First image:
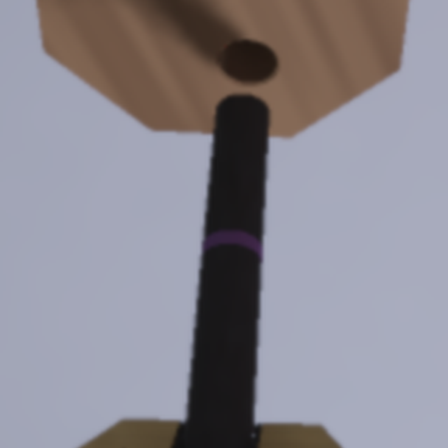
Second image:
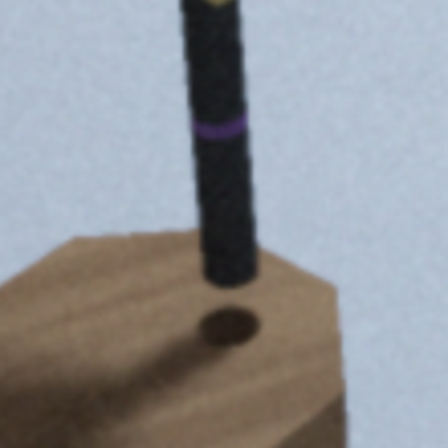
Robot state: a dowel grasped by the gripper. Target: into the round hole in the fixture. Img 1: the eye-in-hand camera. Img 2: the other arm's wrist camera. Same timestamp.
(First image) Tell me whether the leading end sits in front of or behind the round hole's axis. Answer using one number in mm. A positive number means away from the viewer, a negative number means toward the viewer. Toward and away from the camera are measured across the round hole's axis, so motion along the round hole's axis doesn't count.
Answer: +0.7
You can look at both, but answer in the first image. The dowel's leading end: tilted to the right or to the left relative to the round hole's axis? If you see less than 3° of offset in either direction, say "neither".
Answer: neither
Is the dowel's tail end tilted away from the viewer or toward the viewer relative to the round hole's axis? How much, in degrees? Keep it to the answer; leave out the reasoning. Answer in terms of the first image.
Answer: 0°
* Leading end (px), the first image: [242, 113]
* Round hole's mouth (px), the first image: [247, 63]
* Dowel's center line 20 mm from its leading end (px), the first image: [231, 265]
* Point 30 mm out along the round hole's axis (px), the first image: [227, 288]
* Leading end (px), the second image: [231, 271]
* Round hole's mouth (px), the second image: [228, 325]
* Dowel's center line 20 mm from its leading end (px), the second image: [218, 105]
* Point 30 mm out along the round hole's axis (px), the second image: [208, 79]
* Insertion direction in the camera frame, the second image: [0.03, 0.87, 0.49]
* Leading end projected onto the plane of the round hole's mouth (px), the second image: [235, 325]
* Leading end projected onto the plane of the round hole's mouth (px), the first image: [247, 68]
